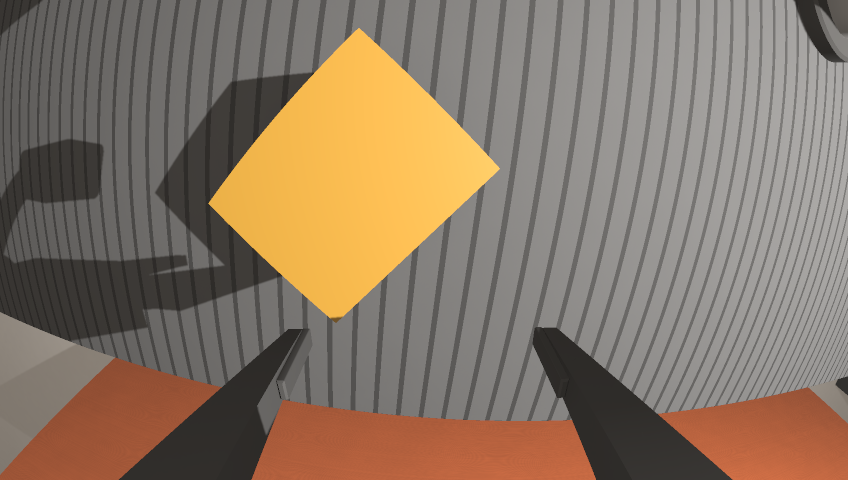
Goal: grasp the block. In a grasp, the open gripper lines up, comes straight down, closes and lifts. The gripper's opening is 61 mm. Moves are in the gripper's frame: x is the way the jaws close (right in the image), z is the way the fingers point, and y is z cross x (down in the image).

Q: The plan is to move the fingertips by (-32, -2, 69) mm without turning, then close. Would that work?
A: No.
